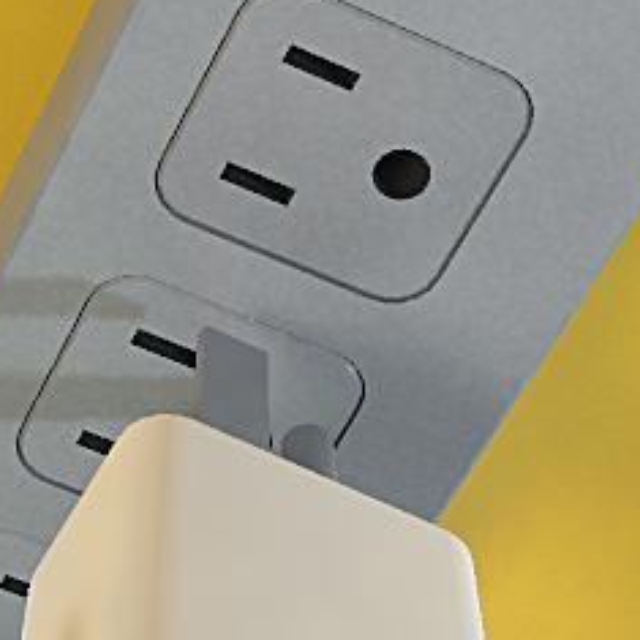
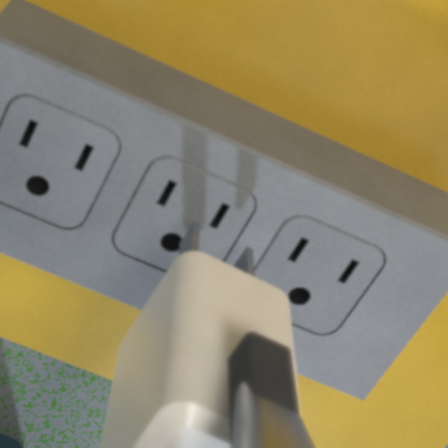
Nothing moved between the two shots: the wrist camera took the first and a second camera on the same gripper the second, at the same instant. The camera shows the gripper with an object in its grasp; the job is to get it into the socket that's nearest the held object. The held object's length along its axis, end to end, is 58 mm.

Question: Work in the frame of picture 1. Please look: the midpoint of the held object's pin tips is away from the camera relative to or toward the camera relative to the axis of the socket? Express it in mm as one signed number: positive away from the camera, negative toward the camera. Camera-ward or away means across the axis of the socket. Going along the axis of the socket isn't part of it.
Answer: -5.2

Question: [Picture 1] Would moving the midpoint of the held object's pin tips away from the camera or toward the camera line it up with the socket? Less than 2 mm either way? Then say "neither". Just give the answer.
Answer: away

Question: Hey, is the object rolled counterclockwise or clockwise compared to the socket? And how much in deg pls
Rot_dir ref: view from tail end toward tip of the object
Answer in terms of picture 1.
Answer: 3 deg clockwise

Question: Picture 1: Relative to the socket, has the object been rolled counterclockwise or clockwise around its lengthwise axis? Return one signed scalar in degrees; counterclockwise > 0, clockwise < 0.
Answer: -3

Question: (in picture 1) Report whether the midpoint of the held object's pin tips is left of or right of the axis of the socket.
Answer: right

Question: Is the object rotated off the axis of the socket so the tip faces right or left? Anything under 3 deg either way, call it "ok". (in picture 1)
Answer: ok
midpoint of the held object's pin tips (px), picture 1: (250, 416)
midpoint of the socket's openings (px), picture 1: (188, 419)
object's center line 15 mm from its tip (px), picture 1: (249, 530)
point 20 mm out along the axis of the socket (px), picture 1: (180, 566)
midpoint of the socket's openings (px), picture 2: (183, 222)
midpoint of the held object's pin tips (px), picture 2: (205, 261)
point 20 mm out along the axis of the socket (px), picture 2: (178, 280)
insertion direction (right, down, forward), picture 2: [0.05, -0.40, 0.92]
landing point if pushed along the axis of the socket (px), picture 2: (205, 245)
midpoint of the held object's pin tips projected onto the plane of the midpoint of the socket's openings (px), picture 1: (250, 376)
